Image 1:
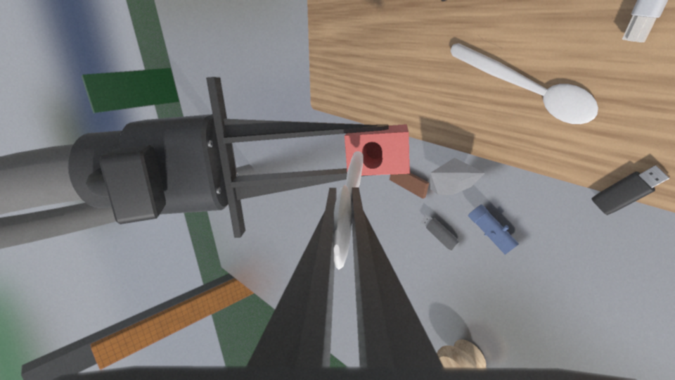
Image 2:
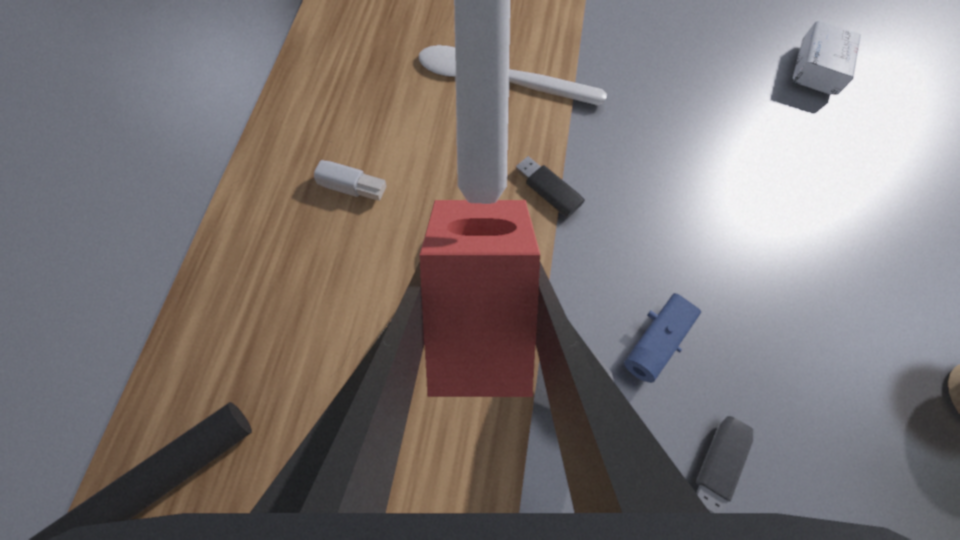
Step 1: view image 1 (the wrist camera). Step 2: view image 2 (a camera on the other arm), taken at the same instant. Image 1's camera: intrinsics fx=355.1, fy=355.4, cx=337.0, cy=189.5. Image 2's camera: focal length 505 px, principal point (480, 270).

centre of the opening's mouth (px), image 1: (372, 155)
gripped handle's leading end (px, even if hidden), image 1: (358, 159)
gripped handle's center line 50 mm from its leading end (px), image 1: (353, 177)
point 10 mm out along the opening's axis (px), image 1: (371, 158)
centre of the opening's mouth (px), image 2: (481, 226)
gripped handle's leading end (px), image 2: (481, 201)
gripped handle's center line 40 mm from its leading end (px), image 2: (482, 25)
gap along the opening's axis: 10 mm
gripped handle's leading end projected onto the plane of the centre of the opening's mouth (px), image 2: (481, 238)
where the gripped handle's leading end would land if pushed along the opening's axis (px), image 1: (359, 156)
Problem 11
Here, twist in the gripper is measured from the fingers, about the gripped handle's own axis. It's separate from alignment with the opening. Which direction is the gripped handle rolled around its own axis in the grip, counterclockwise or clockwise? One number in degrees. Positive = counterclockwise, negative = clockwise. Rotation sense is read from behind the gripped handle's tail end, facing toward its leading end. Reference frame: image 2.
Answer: 0
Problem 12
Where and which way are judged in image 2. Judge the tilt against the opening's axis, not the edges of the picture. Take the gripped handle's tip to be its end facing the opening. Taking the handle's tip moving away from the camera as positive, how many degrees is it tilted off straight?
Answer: -3°
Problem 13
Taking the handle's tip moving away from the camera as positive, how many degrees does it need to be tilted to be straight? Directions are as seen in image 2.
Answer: 3°
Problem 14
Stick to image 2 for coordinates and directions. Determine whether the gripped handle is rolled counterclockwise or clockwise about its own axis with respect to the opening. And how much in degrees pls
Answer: clockwise, 4 degrees
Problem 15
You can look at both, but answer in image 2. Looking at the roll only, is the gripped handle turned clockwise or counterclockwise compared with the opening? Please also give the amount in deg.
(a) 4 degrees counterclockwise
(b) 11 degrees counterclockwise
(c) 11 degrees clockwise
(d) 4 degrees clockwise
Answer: d
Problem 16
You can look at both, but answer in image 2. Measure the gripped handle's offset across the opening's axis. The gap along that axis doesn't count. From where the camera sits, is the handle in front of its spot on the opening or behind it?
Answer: in front
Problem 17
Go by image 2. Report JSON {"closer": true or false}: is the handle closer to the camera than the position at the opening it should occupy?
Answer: {"closer": true}
